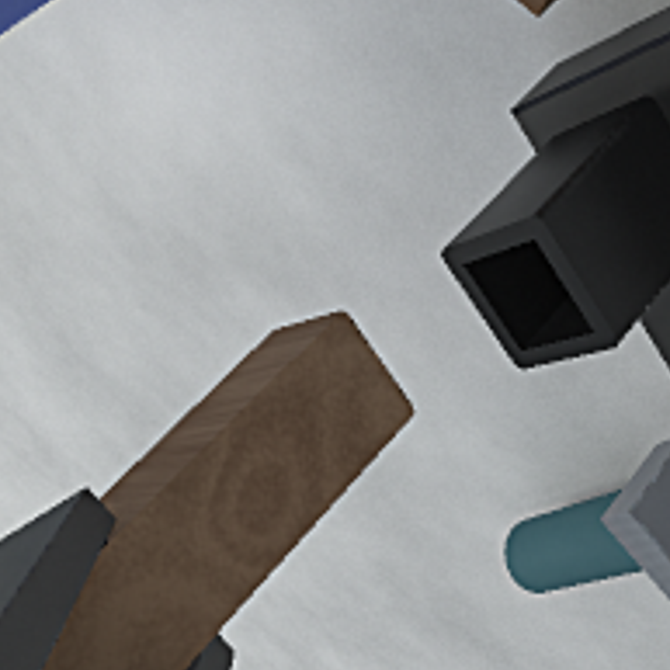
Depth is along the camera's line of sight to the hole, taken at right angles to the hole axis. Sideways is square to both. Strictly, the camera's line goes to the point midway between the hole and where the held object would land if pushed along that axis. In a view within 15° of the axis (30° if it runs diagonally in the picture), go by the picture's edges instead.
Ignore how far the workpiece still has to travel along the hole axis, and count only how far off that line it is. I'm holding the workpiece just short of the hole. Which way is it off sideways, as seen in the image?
Left.

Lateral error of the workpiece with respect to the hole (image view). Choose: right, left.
Left

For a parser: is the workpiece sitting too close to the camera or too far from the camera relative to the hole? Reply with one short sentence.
It is too close to the camera.

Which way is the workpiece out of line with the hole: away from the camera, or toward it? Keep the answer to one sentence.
It is out of line toward the camera.

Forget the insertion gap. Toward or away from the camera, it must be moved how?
Away from the camera
